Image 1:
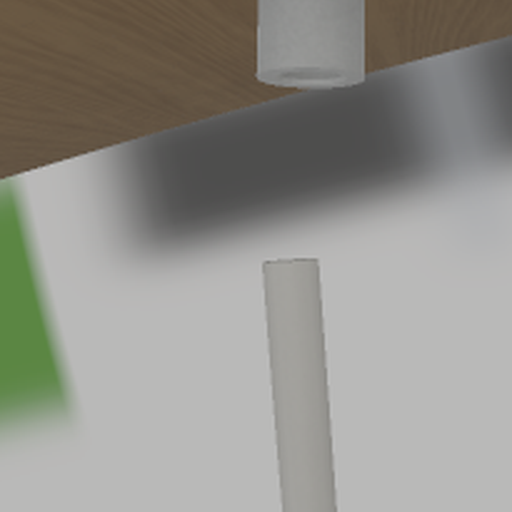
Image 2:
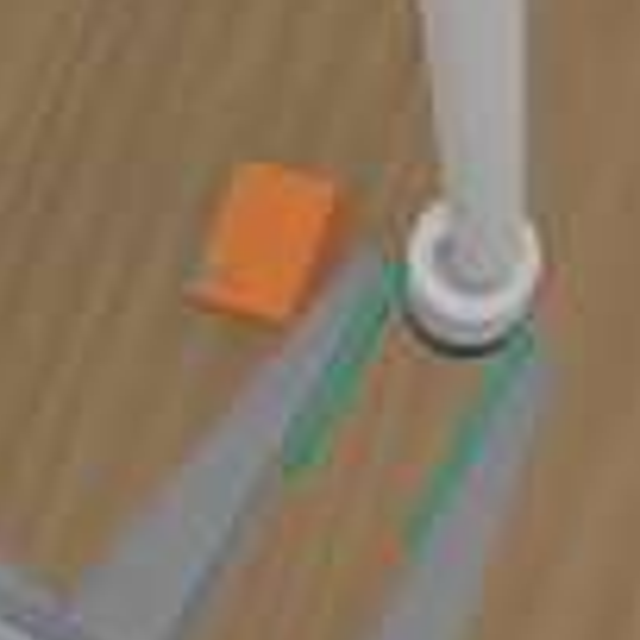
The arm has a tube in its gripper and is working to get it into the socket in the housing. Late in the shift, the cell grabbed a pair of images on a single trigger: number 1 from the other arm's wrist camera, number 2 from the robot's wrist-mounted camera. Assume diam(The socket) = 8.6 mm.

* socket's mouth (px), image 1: [310, 78]
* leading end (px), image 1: [290, 260]
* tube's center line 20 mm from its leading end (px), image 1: [301, 410]
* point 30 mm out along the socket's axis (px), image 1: [307, 297]
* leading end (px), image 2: [487, 245]
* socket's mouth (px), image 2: [474, 256]
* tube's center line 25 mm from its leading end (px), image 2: [482, 164]
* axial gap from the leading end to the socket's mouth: 25 mm
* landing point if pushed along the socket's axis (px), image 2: [474, 299]
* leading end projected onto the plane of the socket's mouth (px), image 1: [293, 71]
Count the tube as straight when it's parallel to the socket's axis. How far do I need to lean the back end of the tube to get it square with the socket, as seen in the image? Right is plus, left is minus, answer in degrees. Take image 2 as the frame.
4°
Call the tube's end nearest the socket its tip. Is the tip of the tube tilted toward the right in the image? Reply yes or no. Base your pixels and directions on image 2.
yes
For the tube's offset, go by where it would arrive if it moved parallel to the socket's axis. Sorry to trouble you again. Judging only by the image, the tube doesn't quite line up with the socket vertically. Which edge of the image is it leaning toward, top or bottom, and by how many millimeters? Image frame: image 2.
Bottom, 5 mm
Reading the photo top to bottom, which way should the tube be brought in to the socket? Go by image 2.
Toward the top
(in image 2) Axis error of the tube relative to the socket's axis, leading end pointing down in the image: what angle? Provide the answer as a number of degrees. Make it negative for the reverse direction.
3
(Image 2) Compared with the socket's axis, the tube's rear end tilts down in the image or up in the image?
up
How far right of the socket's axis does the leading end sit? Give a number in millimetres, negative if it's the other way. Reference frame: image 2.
0
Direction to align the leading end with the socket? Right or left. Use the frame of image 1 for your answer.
right
